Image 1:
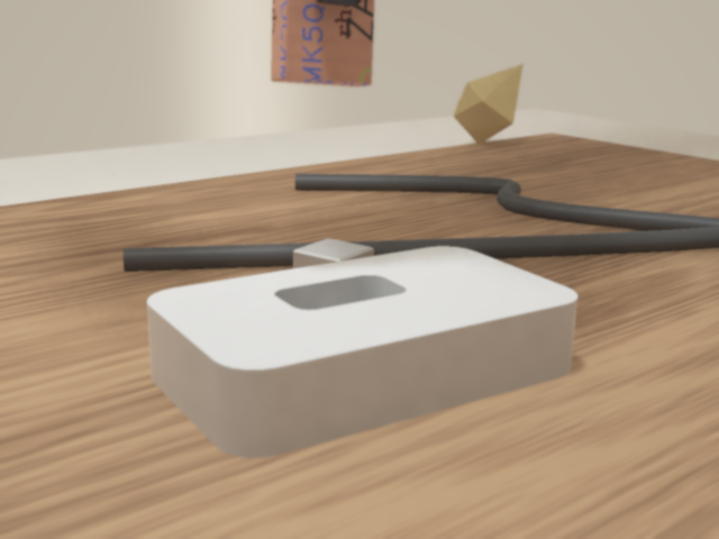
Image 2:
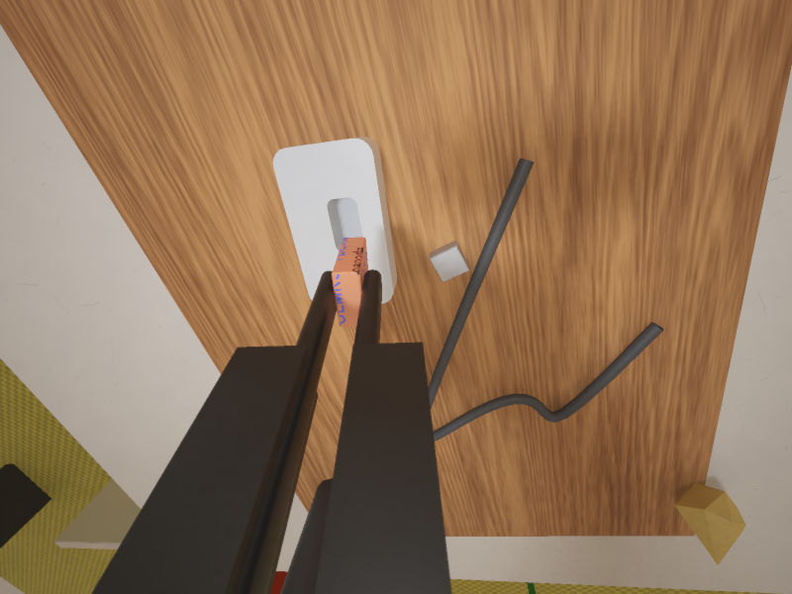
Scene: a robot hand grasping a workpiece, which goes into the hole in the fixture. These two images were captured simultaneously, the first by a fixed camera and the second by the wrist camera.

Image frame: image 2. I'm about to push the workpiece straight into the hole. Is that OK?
No. Swing the workpiece's tail end 8° to the left and 5° toward the top of the picture, pivoting on its leading end. Turn it 6° anticlockwise, as seen from its tail end. Shift the workpiece 16.0 mm to the left. Then guide it straight in.
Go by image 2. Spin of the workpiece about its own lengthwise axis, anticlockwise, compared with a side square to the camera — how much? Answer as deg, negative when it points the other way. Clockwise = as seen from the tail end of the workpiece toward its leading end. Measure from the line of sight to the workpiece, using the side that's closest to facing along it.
15
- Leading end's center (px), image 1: [321, 83]
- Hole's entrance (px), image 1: [341, 291]
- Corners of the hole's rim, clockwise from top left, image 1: [267, 291], [375, 272], [414, 291], [301, 312]
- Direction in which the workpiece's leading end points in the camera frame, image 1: [-0.03, 0.99, 0.14]
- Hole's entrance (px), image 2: [345, 226]
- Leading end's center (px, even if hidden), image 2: [356, 262]
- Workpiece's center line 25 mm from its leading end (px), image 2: [349, 296]
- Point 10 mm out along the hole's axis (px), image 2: [340, 231]
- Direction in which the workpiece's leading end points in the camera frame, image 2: [-0.01, -0.54, 0.84]
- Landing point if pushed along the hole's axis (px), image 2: [376, 230]
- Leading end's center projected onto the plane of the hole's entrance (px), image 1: [320, 270]
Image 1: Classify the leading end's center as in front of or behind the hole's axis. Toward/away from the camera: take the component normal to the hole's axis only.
Behind
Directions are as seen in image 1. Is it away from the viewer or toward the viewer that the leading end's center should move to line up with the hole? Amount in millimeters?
Toward, 15.4 mm
